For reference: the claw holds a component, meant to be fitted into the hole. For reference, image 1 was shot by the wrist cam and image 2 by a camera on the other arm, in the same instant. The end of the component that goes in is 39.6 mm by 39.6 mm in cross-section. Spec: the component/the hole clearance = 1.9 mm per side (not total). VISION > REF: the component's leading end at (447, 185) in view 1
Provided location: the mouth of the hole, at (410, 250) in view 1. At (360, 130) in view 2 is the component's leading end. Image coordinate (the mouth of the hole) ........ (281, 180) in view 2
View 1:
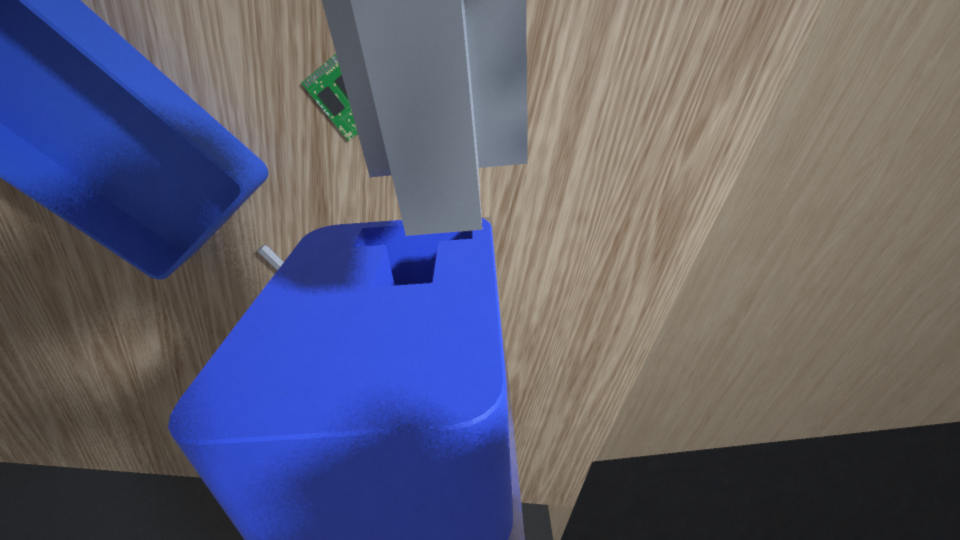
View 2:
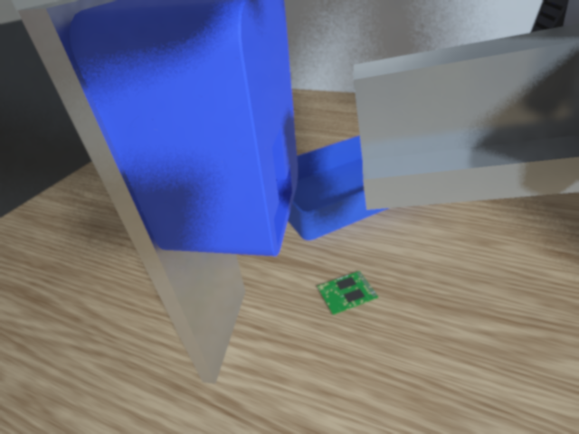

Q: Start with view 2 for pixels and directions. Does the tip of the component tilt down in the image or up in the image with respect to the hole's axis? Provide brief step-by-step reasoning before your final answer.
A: Tip at (360, 130)
50 mm back along its center line: (521, 107)
If it were straight, that would be at (516, 129)
The difference has a component of 20.7 px up in the image
At about 3.25 px/mm, that's 20.7 / 3.25 = 6.4 mm
Its back end leans asin(6.4 / 50) = 7° that way, so its tip points down in the image
So: down

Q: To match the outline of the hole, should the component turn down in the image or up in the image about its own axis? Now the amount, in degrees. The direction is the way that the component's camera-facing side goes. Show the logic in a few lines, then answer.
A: Across its tip, its midline runs from (353, 71) to (365, 177)
Matched to the hole, that would run from (353, 71) to (365, 177)
So it's rolled about 0°
So: 0°

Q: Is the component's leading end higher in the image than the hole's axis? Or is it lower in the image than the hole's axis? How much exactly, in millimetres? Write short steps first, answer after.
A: Tip at (360, 130), hole at (281, 180)
Gap along the axis ≈ 34.6 mm
Pushed straight in, it lands at (263, 130)
Its miss has a component of 48.9 px up in the image
Scale that way ≈ 2.45 px/mm
Offset = 48.9 / 2.45 = 20.0 mm
So: higher, 20.0 mm

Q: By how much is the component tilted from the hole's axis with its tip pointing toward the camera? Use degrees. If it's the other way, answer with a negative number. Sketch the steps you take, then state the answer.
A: Tip at (360, 130)
50 mm back along its center line: (521, 107)
If it were straight, that would be at (516, 129)
The difference has a component of 4.3 px toward the camera
At about 1.49 px/mm, that's 4.3 / 1.49 = 2.9 mm
Its back end leans asin(2.9 / 50) = 3° that way, so its tip points away from the camera
So: -3

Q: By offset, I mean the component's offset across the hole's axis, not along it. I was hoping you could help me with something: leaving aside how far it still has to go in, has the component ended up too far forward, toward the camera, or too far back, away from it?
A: forward

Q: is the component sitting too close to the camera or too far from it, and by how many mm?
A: too close to the camera, 32.6 mm
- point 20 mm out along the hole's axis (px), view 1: (400, 196)
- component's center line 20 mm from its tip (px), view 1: (434, 97)
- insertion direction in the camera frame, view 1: [0.07, 0.85, 0.52]
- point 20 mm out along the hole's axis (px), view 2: (324, 181)
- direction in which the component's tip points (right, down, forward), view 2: [-0.97, 0.08, 0.23]
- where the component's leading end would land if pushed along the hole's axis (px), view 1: (461, 304)

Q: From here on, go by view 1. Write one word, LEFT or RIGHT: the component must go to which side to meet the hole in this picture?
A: LEFT

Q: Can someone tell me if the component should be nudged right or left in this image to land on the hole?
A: It should be nudged left.
